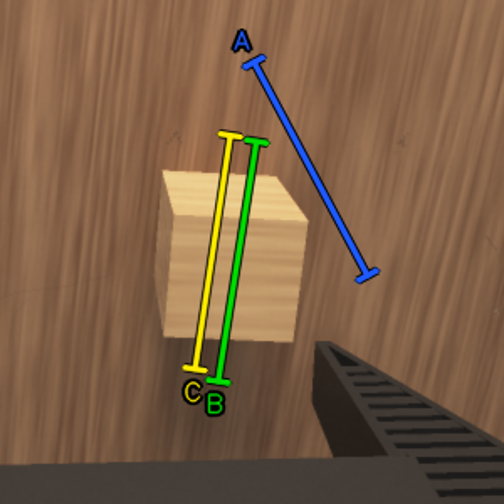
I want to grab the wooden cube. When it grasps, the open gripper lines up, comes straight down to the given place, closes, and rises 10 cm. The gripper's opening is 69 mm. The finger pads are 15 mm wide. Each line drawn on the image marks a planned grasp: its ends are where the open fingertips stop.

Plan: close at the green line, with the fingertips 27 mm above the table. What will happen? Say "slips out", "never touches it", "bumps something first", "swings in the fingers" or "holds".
holds
